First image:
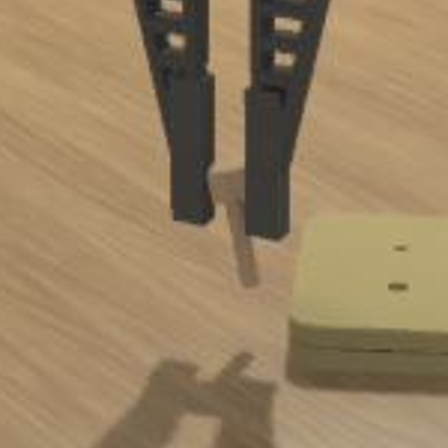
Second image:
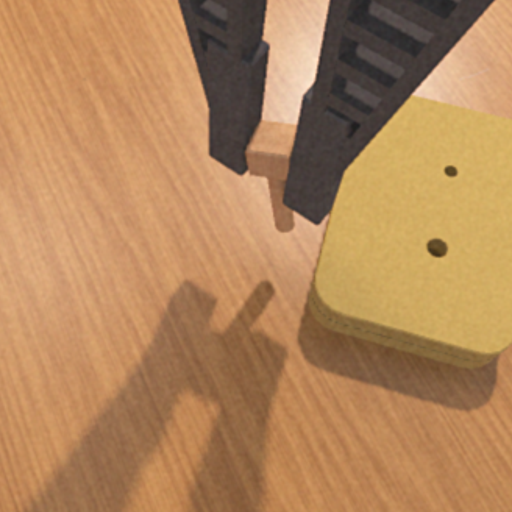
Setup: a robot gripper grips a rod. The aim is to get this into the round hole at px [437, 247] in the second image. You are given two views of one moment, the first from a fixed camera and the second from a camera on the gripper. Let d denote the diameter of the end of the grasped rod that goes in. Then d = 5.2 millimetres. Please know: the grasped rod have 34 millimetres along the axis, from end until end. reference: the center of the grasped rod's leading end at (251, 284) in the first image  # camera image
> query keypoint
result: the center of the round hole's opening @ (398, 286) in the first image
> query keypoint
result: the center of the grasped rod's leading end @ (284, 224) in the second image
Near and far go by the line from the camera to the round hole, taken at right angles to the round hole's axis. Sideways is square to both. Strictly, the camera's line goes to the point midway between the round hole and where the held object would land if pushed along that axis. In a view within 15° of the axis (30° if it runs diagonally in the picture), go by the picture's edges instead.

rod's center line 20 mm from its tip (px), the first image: (237, 215)
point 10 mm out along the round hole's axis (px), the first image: (399, 253)
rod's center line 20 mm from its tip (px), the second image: (278, 177)
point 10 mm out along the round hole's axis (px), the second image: (449, 231)
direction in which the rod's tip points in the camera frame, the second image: [0.14, 0.56, 0.82]
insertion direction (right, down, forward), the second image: [-0.03, 0.45, 0.89]
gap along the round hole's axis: 2.0 mm
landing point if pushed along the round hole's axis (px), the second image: (284, 228)
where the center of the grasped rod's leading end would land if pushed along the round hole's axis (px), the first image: (251, 291)
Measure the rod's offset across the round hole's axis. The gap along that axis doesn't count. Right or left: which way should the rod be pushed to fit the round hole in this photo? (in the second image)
It should be pushed to the right.
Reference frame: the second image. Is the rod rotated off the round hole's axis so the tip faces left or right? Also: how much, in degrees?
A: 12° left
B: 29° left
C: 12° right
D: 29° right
C
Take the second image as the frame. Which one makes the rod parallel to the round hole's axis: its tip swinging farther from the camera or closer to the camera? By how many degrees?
3° farther
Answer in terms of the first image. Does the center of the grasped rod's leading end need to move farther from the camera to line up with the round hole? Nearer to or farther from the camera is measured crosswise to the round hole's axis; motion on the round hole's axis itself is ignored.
yes
